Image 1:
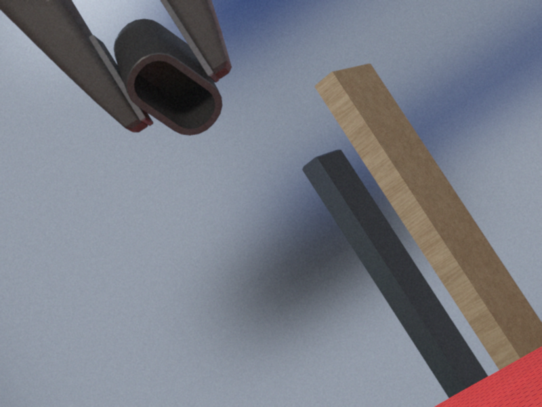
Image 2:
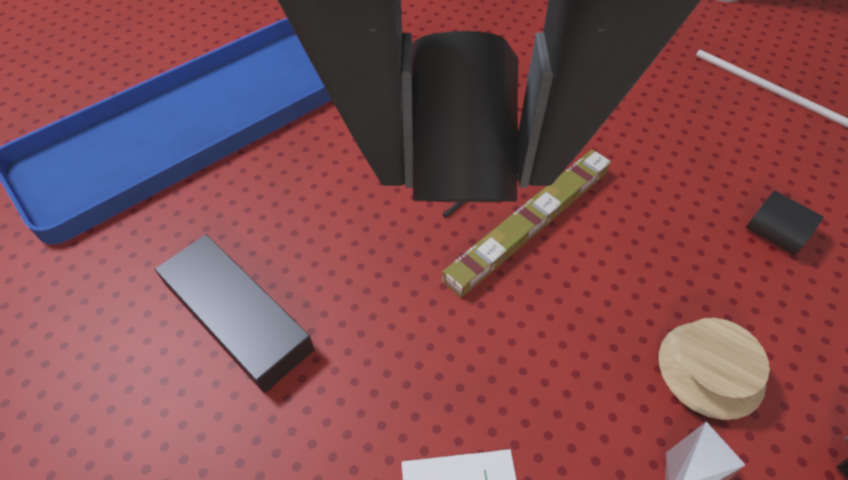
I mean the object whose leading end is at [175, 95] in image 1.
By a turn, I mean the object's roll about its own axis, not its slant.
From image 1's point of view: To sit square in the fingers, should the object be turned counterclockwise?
No
